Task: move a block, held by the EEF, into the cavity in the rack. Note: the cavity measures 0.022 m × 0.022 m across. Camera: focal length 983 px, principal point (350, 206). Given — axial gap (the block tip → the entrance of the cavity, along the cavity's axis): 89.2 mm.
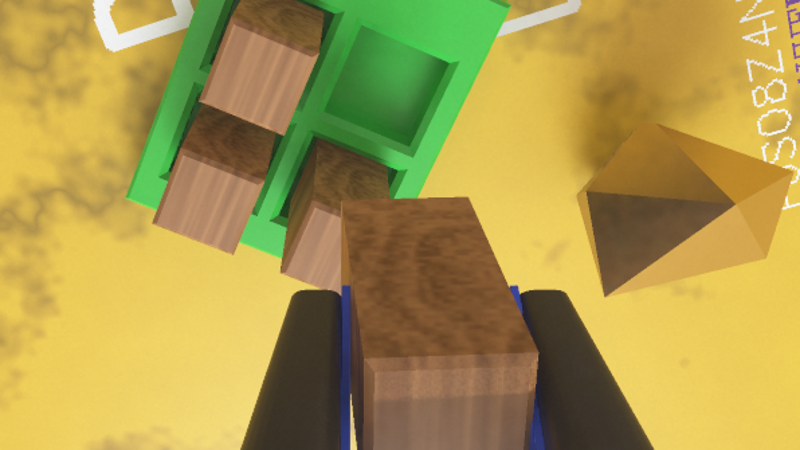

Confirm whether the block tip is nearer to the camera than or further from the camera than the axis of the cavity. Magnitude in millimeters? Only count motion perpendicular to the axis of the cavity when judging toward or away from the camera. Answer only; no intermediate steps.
Further, 0.2 mm

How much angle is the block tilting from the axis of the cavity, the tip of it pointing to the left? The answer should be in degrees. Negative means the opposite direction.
+4

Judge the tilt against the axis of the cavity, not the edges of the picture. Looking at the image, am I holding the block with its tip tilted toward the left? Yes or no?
Yes

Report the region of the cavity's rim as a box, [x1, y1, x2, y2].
[323, 26, 450, 149]

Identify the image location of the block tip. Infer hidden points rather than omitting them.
(402, 252)

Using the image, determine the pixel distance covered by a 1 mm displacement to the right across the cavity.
4.4

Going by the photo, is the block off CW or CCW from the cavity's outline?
It's off 23° CCW.

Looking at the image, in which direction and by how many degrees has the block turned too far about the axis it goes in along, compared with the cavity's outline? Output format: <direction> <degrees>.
counterclockwise 23

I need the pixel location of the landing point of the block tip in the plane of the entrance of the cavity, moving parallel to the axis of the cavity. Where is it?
(383, 90)

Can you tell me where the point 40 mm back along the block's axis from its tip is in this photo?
(445, 416)

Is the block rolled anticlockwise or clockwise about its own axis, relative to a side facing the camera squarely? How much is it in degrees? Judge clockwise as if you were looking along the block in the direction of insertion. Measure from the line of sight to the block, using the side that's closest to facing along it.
Clockwise, 14 degrees

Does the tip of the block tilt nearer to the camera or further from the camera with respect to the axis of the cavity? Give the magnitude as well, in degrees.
Nearer, 2 degrees

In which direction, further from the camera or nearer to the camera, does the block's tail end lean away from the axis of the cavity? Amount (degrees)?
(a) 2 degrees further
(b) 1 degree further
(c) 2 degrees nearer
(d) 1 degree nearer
a

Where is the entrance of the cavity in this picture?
(386, 89)

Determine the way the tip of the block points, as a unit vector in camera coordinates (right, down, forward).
[-0.07, -0.40, 0.92]
